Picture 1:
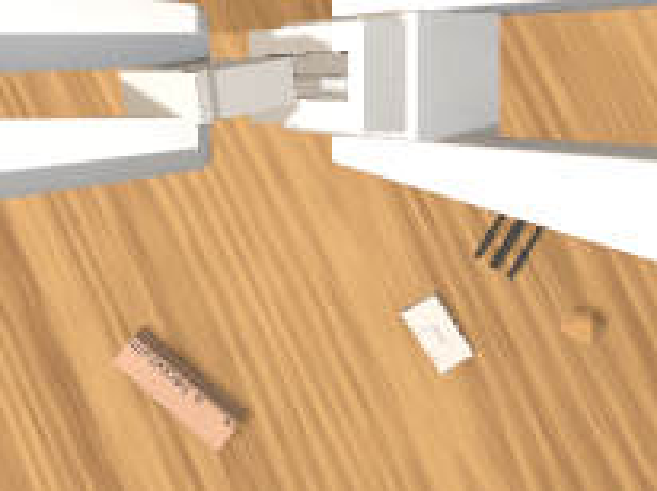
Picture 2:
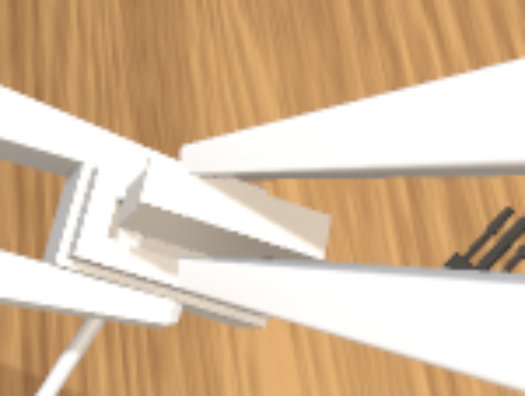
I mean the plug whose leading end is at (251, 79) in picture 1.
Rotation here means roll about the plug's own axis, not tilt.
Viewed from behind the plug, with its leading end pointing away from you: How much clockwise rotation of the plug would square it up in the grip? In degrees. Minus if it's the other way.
-16.7
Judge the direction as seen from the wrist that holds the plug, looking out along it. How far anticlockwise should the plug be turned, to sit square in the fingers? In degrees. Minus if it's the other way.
16.7
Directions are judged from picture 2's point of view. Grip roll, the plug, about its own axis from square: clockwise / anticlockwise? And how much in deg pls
16.7° clockwise
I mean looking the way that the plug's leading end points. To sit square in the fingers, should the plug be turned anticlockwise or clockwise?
Anticlockwise
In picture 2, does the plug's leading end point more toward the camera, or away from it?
Away
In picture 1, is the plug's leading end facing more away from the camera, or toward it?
Away
